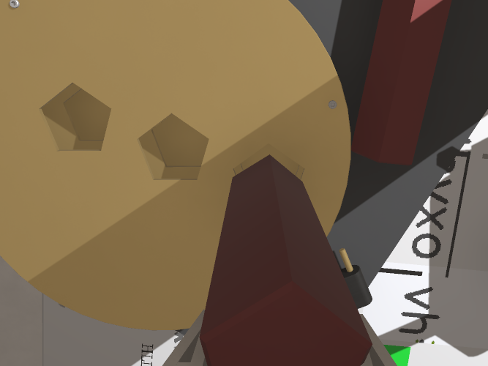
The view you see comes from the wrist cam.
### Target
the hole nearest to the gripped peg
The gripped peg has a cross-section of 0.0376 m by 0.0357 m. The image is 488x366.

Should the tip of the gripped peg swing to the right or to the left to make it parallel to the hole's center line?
right
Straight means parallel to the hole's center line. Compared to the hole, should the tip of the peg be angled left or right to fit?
Right.
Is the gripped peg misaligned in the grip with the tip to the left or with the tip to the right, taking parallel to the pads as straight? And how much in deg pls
left, 4°
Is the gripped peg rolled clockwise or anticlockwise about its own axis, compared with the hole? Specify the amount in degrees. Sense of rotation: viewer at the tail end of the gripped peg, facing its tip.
clockwise, 5°
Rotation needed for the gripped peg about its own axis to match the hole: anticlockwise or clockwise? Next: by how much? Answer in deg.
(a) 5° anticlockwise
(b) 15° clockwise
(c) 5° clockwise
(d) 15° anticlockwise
a
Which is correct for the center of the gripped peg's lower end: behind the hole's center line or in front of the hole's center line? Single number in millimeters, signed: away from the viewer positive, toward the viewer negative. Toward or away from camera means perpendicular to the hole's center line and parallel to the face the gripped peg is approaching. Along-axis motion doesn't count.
2.8
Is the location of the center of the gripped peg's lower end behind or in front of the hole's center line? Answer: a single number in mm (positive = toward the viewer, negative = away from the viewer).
-2.8
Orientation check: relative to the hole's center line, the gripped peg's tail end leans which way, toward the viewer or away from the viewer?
toward
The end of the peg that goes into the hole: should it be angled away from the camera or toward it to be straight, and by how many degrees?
Toward the camera, 4°
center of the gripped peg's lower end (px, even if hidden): (266,189)
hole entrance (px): (268,179)
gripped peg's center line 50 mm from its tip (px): (270,222)
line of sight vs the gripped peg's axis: 16°
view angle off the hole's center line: 18°
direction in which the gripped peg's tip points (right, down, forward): [-0.05, -0.12, 0.99]
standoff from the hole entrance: 9.1 mm
